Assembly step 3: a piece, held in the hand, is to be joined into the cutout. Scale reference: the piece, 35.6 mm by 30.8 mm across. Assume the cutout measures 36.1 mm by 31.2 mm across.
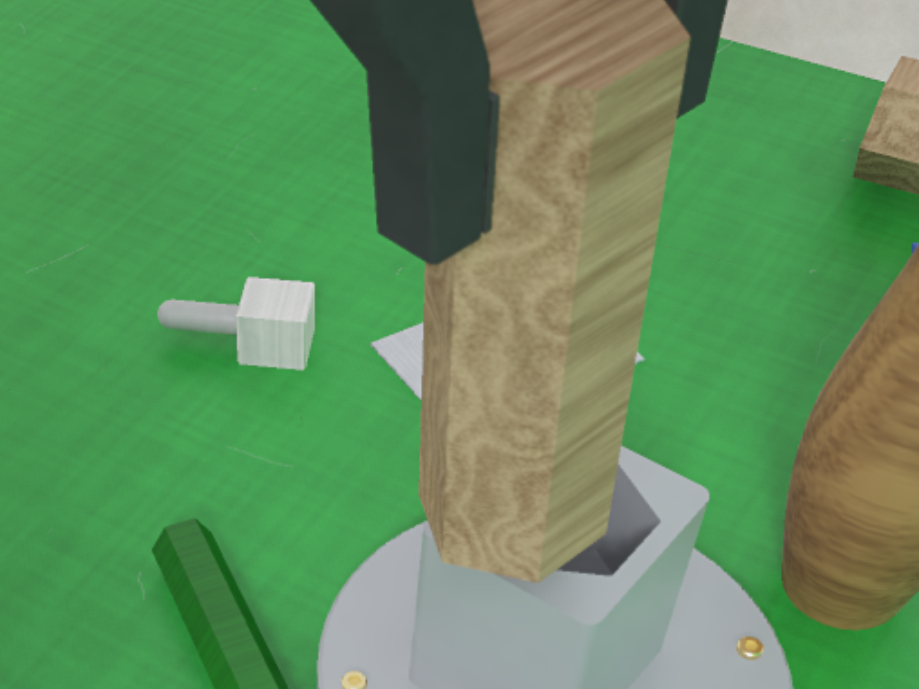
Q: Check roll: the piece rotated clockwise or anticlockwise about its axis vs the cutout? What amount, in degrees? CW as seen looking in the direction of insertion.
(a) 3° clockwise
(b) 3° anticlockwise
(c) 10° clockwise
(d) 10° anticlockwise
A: c
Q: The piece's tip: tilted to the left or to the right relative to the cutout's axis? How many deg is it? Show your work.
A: Tip at (510, 513)
50 mm back along its center line: (531, 299)
If it were straight, that would be at (546, 302)
The difference has a component of 15.3 px to the left
At about 6.3 px/mm, that's 15.3 / 6.3 = 2.4 mm
Its top leans asin(2.4 / 50) = 3° that way, so its tip points to the right
So: 3° right
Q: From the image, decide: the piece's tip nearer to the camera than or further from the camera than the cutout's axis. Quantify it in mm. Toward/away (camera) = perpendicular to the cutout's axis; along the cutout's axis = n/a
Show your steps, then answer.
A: Tip at (510, 513), cutout at (566, 511)
Gap along the axis ≈ 9.4 mm
Pushed straight in, it lands at (505, 547)
Its miss has a component of 45.2 px nearer to the camera
Scale that way ≈ 3.77 px/mm
Offset = 45.2 / 3.77 = 12.0 mm
So: 12.0 mm nearer
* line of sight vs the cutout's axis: 44°
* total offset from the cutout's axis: 15.8 mm
